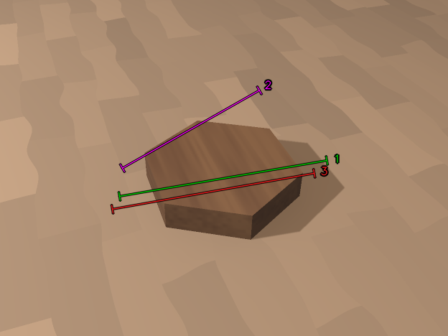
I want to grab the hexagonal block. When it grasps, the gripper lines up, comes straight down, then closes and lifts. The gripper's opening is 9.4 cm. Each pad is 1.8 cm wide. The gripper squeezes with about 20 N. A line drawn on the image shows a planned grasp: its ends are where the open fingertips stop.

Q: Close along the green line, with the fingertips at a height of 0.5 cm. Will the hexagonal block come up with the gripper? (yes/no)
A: yes
